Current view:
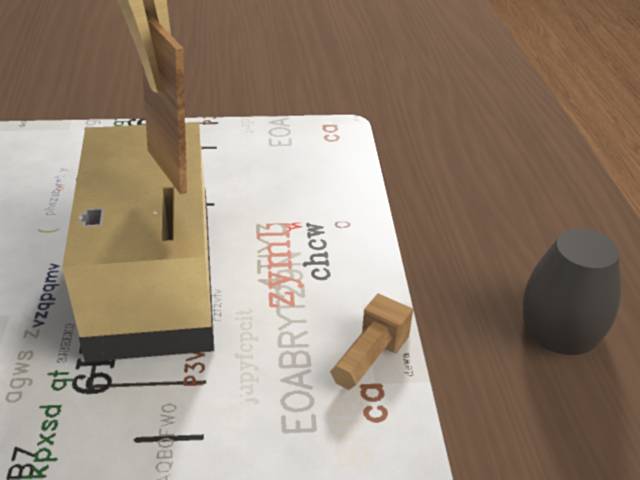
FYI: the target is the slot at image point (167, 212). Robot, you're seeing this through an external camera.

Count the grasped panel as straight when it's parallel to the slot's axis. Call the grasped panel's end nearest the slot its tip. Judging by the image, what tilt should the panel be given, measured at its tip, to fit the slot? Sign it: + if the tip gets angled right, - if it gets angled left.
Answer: 3°
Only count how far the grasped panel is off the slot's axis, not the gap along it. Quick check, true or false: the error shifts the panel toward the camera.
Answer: False
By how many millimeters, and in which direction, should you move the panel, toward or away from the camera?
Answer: 12.9 mm toward the camera
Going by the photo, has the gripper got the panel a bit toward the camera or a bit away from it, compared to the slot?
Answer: A bit away from the camera, 12.9 mm.
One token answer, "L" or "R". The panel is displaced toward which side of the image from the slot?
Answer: R
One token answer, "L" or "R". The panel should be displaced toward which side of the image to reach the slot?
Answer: L
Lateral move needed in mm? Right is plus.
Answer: -2.0 mm
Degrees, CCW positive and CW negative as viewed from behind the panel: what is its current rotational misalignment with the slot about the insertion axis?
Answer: 24°
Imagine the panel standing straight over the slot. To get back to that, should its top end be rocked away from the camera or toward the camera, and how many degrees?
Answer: Away from the camera, 2 degrees.
